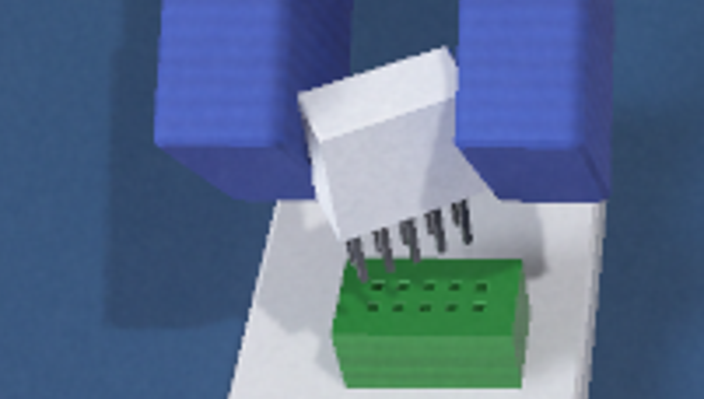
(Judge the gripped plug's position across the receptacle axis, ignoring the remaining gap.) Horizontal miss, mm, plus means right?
-1 mm
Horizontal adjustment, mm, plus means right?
1 mm
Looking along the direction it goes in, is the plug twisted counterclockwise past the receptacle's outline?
Yes.
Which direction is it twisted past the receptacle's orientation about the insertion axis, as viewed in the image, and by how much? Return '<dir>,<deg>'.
counterclockwise,29
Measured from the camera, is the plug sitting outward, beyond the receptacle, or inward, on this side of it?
Inward
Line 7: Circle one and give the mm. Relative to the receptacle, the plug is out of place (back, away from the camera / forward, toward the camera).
Forward, toward the camera, 2 mm
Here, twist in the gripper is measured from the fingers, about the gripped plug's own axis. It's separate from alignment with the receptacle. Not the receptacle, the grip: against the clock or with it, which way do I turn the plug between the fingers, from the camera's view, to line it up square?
with
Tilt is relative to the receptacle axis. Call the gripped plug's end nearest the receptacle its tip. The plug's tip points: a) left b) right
a
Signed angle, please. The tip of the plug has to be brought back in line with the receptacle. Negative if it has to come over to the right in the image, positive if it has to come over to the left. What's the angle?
-2°
